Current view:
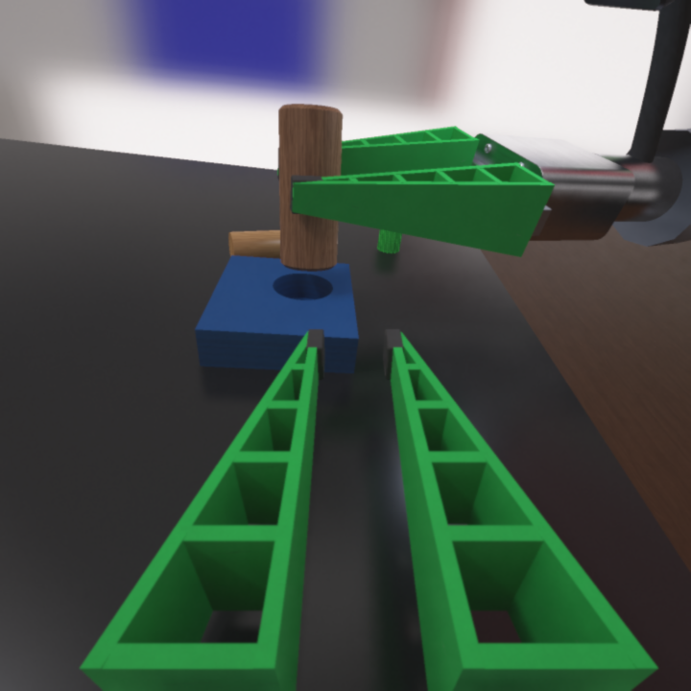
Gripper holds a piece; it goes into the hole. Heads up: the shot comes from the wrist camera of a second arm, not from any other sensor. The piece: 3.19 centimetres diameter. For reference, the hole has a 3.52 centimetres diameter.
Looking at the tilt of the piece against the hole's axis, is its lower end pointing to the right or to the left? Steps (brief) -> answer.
Lower end at x=308, y=265
50 mm back along its center line: x=310, y=169
If it were straight, that would be at x=313, y=172
The difference has a component of 3.2 px to the left
At about 1.97 px/mm, that's 3.2 / 1.97 = 1.6 mm
Its back end leans asin(1.6 / 50) = 2° that way, so its lower end points to the right
So: right

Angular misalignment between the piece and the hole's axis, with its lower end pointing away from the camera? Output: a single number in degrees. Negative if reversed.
-10

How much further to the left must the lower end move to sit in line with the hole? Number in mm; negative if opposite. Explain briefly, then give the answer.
Lower end at x=308, y=265, hole at x=303, y=286
Gap along the axis ≈ 12.8 mm
Pushed straight in, it lands at x=307, y=285
Its miss has a component of 4.6 px to the right
Scale that way ≈ 1.71 px/mm
Offset = 4.6 / 1.71 = 2.7 mm
So: 2.7

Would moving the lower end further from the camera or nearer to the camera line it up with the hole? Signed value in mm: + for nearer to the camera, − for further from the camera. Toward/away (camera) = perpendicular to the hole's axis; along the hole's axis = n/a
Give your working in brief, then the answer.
Lower end at x=308, y=265, hole at x=303, y=286
Gap along the axis ≈ 12.8 mm
Pushed straight in, it lands at x=307, y=285
Its miss has a component of 0.6 px further from the camera
Scale that way ≈ 0.76 px/mm
Offset = 0.6 / 0.76 = 0.8 mm
So: 0.8
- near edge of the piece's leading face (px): x=308, y=271
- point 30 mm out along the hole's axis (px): x=305, y=236
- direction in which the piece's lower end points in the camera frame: [-0.05, 0.91, 0.41]
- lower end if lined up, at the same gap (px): x=303, y=265
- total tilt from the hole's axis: 11°
